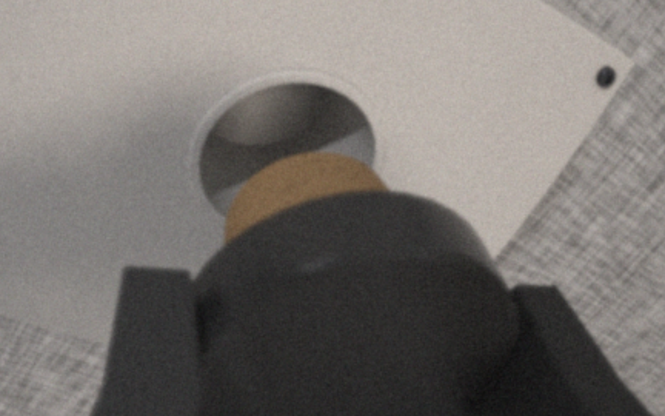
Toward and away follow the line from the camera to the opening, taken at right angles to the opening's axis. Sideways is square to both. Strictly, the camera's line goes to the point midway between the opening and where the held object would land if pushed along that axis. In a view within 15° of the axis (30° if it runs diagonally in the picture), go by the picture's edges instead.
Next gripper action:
It's lined up and straight, so push it straight in.
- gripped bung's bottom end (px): [308, 224]
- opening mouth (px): [289, 163]
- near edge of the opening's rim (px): [263, 88]
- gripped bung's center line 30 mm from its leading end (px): [354, 375]
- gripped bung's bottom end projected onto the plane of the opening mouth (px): [289, 163]
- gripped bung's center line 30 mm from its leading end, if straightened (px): [354, 375]
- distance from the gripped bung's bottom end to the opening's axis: 0.1 mm
